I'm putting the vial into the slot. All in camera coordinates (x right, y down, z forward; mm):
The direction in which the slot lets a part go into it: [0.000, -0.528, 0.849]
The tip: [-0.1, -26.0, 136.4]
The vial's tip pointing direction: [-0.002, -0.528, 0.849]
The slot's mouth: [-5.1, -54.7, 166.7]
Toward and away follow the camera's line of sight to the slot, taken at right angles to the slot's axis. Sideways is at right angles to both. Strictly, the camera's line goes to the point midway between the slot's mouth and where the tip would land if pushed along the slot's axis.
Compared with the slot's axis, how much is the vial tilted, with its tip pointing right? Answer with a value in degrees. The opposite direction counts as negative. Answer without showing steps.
0
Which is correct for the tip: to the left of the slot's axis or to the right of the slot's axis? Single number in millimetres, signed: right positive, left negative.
5.5
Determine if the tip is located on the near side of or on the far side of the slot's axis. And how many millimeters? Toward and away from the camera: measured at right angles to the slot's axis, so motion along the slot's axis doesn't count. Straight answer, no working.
far side, 8.1 mm
